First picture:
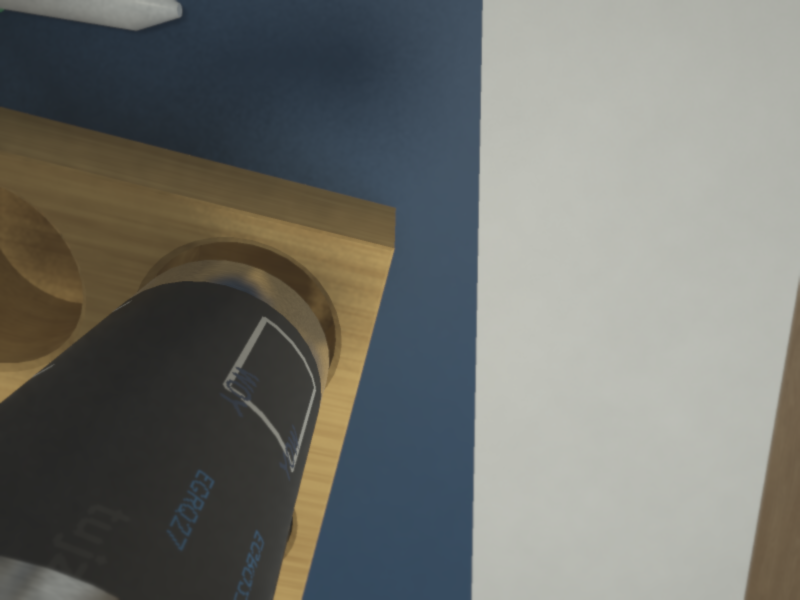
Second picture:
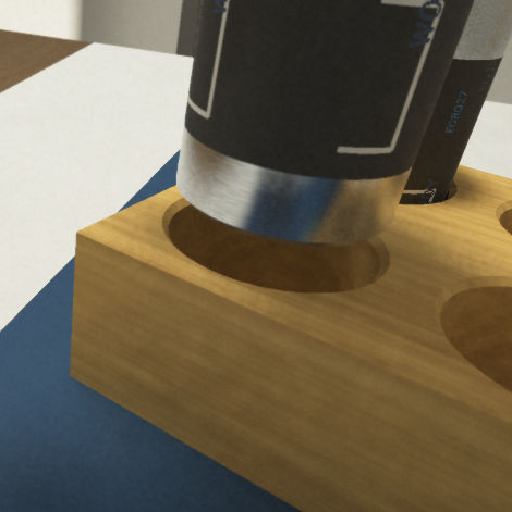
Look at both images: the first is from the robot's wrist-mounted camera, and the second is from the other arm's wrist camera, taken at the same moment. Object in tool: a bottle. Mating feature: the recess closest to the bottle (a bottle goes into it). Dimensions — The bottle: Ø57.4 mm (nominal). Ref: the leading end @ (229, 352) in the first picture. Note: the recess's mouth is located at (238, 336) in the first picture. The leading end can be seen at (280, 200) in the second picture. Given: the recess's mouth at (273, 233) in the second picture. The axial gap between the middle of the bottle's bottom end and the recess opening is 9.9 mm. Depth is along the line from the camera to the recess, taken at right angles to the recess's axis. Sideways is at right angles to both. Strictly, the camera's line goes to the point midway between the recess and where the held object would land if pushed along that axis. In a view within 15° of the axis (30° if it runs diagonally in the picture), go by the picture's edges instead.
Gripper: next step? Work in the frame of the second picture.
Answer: It's lined up and straight, so push it straight in.
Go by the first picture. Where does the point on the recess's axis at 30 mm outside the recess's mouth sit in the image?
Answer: (204, 391)
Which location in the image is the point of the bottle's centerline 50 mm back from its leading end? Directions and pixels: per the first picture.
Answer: (152, 475)
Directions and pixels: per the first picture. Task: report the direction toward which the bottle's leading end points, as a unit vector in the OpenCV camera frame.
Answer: [0.01, -0.39, 0.92]
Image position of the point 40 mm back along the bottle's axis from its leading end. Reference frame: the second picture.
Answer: (320, 40)
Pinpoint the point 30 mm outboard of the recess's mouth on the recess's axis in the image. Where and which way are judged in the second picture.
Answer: (300, 126)
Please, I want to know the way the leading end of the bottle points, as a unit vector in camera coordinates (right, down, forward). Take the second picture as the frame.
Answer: [-0.10, 0.82, 0.57]
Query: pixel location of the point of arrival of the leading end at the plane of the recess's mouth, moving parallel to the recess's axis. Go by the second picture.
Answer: (272, 233)
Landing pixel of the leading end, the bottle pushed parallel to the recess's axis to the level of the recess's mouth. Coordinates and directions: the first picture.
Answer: (239, 336)
